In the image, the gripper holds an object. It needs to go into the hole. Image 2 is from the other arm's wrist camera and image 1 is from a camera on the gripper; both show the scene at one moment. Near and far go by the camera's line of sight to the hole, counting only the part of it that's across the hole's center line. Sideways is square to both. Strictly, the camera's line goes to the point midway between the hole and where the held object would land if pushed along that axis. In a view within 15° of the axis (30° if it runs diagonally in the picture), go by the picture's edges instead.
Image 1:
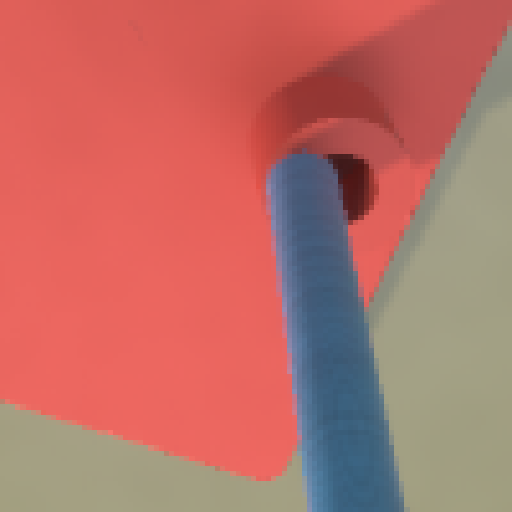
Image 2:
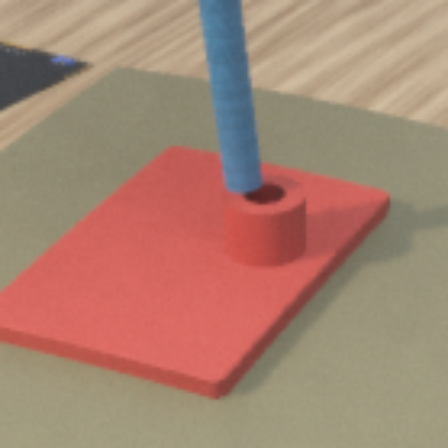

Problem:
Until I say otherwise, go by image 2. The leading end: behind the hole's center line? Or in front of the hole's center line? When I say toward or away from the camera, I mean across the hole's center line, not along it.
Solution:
behind
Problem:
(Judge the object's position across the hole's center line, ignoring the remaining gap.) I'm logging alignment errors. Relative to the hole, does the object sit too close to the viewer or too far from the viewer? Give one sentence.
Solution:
It sits too far from the viewer.
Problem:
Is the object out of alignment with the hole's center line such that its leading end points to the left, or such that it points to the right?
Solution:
right
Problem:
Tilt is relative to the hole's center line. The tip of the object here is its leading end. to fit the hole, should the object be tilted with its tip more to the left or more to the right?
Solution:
left
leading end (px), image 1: (302, 184)
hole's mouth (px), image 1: (338, 190)
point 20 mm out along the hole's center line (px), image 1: (363, 254)
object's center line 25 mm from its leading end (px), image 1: (317, 273)
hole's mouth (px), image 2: (264, 193)
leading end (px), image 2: (243, 183)
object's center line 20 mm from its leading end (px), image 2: (235, 116)
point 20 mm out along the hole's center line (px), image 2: (262, 125)
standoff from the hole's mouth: 2.0 mm
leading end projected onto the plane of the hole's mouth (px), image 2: (244, 189)
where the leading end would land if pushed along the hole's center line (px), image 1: (300, 178)
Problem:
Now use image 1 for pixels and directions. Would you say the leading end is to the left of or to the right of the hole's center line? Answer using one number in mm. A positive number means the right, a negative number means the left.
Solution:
-4.2
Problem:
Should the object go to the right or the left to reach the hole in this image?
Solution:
The right
